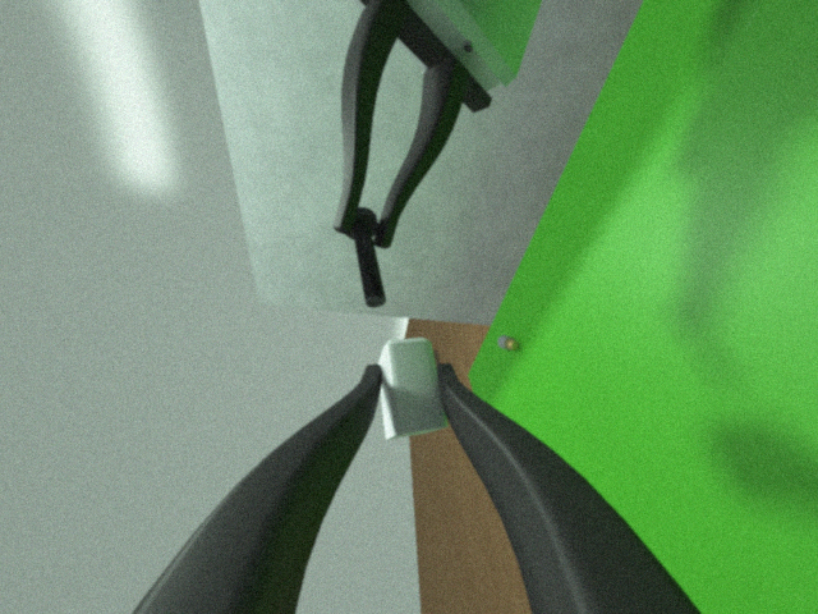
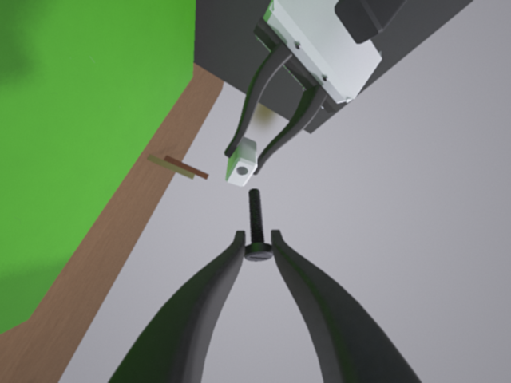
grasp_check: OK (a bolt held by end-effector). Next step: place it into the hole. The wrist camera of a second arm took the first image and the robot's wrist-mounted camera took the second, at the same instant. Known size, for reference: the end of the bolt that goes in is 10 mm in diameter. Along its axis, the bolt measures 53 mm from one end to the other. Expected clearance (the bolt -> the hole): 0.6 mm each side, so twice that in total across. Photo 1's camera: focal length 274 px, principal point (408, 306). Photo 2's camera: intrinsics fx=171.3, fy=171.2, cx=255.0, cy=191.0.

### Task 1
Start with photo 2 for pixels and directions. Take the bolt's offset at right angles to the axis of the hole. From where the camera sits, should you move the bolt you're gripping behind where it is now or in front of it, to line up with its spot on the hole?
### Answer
In front

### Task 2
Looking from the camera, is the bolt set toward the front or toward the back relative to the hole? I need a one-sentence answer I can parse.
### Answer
It is set toward the back.

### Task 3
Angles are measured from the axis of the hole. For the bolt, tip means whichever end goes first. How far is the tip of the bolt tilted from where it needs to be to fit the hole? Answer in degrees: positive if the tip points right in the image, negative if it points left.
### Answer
-3°

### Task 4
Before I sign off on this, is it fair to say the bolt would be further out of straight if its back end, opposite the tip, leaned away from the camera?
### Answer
Yes

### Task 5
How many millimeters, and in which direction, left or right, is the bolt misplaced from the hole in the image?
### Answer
10.8 mm, right
